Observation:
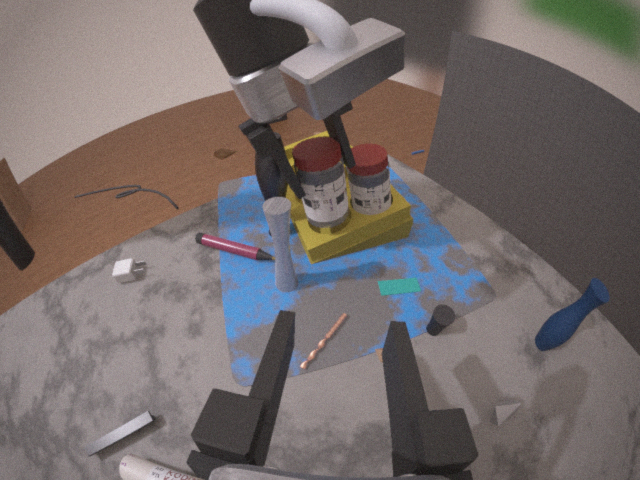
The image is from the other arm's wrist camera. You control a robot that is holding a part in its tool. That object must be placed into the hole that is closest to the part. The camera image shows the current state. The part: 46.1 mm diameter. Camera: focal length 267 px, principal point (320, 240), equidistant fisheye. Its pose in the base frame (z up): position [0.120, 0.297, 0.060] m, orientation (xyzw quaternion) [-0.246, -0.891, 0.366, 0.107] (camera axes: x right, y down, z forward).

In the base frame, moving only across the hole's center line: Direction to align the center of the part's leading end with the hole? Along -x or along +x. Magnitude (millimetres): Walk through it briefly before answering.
Move right ≈ 0.8 mm, along [-0.90, 0.37, 0.23]
Move farther from the camera ≈ 7.0 mm, along [-0.37, -0.93, 0.05]
x: 0.8 × -0.9 + 7.0 × -0.37 = -3.3 mm
Answer: -x, 3.3 mm
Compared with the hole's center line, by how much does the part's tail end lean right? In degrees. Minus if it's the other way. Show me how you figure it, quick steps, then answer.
Leading end at (327, 213)
50 mm back along its center line: (321, 176)
If it were straight, that would be at (317, 177)
The difference has a component of 3.5 px right
At about 1.04 px/mm, that's 3.5 / 1.04 = 3.4 mm
Its tail end leans asin(3.4 / 50) = 4° that way, so its leading end points left
Answer: 4
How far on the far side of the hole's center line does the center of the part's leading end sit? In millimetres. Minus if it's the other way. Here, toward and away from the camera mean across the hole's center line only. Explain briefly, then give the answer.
Leading end at (327, 213), hole at (329, 217)
Gap along the axis ≈ 12.1 mm
Pushed straight in, it lands at (329, 221)
Its miss has a component of 4.4 px closer to the camera
Scale that way ≈ 0.62 px/mm
Offset = 4.4 / 0.62 = 7.1 mm
Answer: -7.1
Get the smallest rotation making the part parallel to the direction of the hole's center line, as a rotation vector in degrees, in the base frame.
[1, 4, 0]
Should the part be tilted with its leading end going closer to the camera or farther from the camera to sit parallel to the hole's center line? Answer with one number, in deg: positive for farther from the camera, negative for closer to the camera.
1
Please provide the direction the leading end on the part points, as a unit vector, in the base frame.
[-0.17, 0.04, -0.99]
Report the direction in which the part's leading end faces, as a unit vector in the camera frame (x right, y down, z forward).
[0.15, 0.66, 0.74]
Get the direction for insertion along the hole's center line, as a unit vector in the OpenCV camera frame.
[0.21, 0.63, 0.75]
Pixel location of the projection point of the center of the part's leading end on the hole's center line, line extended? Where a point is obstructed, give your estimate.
(327, 209)
